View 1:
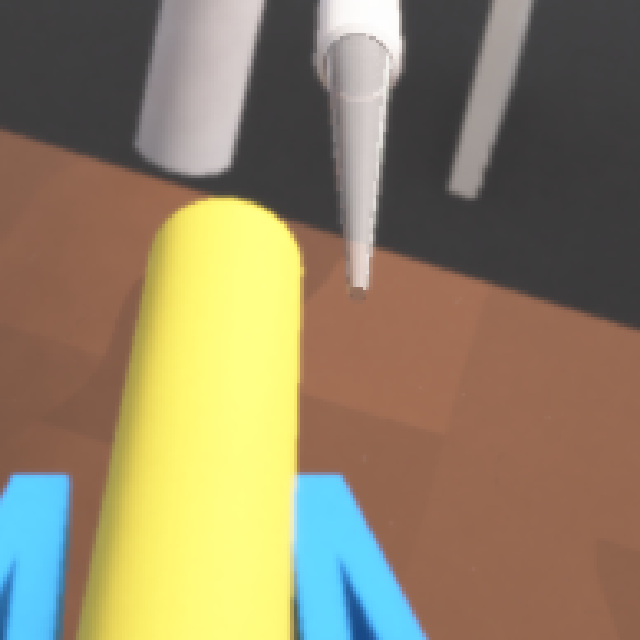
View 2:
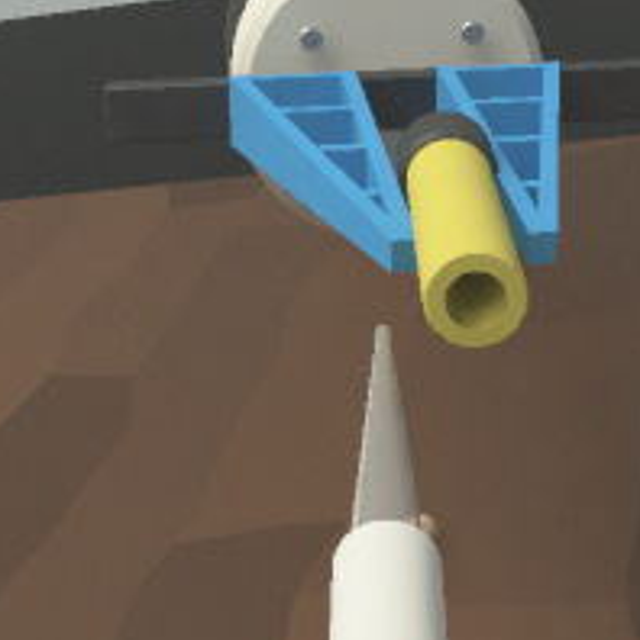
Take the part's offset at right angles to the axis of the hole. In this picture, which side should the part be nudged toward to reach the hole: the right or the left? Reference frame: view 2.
It should be nudged toward the right.
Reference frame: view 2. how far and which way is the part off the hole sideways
12.8 mm left
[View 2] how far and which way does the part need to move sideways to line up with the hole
12.8 mm right
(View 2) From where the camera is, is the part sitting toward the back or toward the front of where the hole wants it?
back
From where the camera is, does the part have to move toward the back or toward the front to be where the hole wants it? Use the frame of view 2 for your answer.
front
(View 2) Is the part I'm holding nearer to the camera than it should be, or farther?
It's farther than it should be.
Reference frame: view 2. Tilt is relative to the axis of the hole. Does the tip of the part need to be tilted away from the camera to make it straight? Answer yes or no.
yes
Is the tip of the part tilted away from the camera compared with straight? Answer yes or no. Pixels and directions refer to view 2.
no
